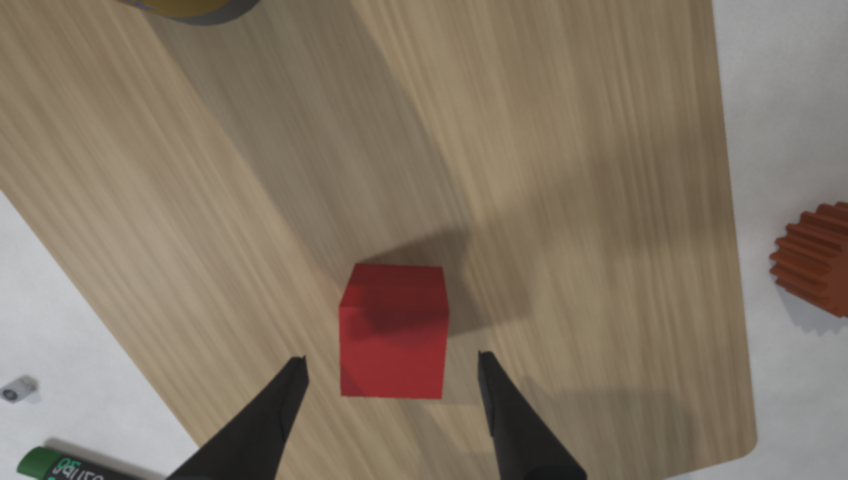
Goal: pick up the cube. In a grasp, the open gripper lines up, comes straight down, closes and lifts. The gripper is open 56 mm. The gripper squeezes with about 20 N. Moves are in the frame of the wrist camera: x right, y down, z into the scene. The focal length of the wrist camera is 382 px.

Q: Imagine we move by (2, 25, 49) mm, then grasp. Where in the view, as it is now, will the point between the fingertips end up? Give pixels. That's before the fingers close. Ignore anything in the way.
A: (406, 386)

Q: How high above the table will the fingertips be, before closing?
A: 16 mm

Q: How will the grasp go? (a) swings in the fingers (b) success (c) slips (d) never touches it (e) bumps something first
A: d

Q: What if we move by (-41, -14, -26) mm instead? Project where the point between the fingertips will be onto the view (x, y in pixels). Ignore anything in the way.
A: (229, 345)

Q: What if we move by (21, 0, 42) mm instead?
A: (449, 334)
